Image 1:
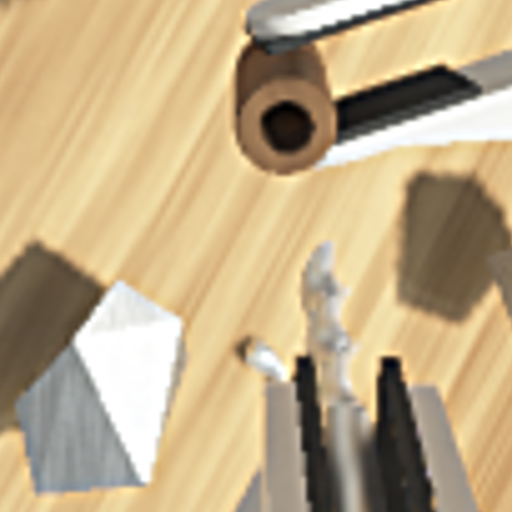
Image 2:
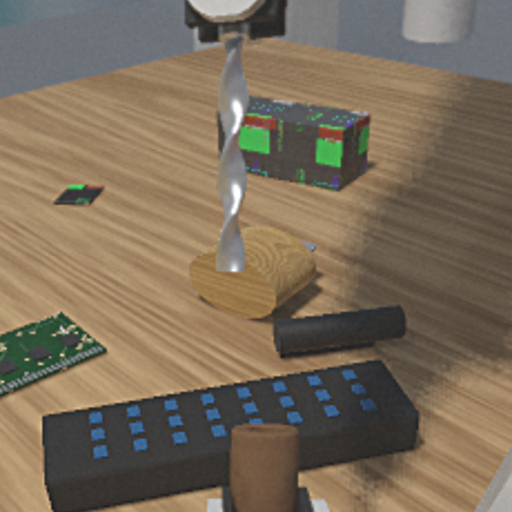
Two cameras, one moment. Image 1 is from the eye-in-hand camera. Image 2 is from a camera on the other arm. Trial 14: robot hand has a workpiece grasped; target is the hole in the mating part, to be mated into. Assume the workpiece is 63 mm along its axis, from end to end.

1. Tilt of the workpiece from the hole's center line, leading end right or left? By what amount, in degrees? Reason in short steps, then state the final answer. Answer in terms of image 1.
Leading end at (321, 262)
30 mm back along its center line: (339, 400)
If it were straight, that would be at (341, 401)
The difference has a component of 2.0 px left
At about 12.28 px/mm, that's 2.0 / 12.28 = 0.2 mm
Its tail end leans asin(0.2 / 30) = 0° that way
So: 0 degrees
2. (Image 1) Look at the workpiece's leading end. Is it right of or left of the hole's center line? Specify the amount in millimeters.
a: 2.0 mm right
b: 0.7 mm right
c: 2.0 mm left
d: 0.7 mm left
a
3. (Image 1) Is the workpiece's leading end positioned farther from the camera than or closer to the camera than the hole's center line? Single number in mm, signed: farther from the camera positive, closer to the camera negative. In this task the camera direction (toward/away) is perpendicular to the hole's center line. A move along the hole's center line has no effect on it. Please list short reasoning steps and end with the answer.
Image 1: leading end at (321, 262), hole at (285, 127)
Image 2: leading end at (230, 271), hole at (265, 428)
Let g be the gap along the axis, d the offset away from image 1's camera, and s the offset to the right in image 1
s ≈ 2.0 mm
In image 1 it looks 13.6 mm out along the axis: 0.3 g + 0.95 d - 0.02 s = 13.6
In image 2 it looks 25.3 mm out along the axis: 0.99 g + 0.01 d - 0.16 s = 25.3
Solving: g = 25.8 mm, d = 6.2 mm
So: 6.2
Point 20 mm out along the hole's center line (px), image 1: (292, 186)
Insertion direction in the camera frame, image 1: [-0.02, -0.33, 0.94]
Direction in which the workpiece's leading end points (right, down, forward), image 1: [-0.02, -0.32, 0.95]
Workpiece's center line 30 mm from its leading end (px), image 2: (233, 75)
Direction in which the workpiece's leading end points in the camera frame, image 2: [-0.02, 0.99, 0.15]
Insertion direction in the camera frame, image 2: [-0.01, 0.99, 0.16]
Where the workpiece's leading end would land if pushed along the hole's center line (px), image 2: (228, 429)
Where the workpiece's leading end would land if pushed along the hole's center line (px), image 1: (309, 176)
